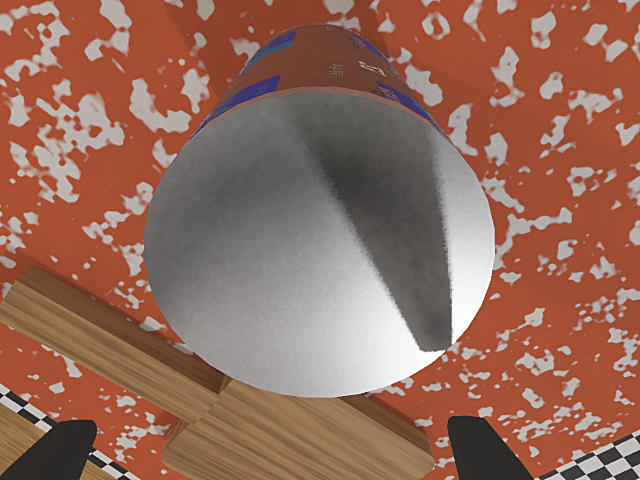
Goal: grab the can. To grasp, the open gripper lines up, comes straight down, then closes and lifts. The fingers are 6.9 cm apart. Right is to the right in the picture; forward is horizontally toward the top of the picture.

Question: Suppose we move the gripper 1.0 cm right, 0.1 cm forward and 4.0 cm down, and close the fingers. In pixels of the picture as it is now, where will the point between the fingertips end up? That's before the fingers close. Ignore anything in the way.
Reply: (320, 302)

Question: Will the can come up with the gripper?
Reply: No.
